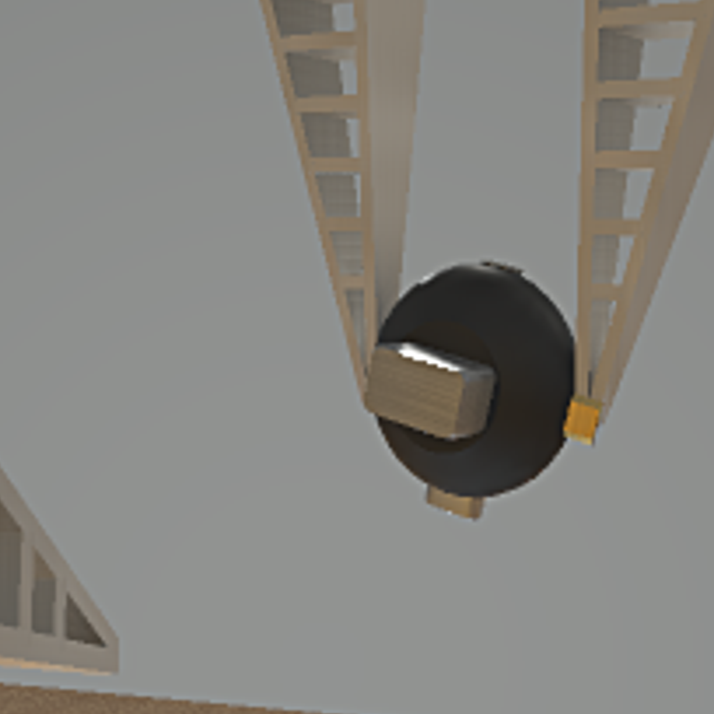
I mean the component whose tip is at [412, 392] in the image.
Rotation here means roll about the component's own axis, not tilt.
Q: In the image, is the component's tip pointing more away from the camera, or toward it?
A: toward

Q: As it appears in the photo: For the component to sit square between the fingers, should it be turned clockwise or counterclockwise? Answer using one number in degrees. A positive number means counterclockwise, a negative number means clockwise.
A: 11
